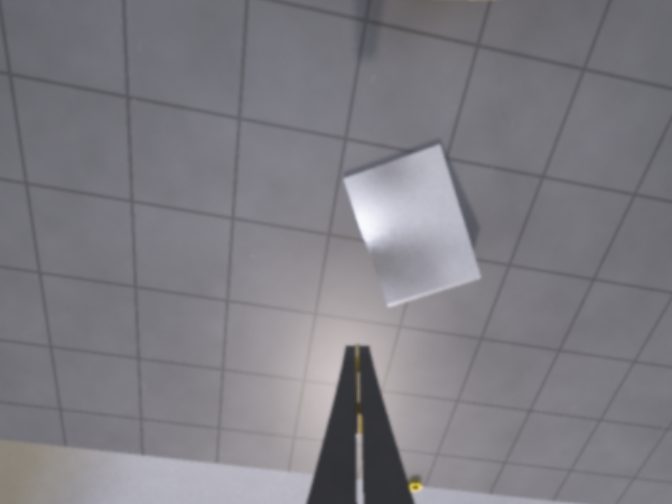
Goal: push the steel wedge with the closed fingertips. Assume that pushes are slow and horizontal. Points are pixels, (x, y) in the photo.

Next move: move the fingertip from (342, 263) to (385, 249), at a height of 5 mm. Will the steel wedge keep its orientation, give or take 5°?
Yes
